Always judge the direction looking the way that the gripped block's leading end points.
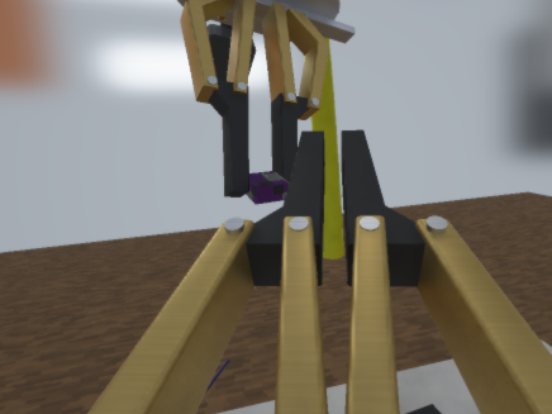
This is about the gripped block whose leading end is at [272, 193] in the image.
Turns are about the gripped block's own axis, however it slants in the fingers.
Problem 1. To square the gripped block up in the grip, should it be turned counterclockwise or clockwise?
Counterclockwise
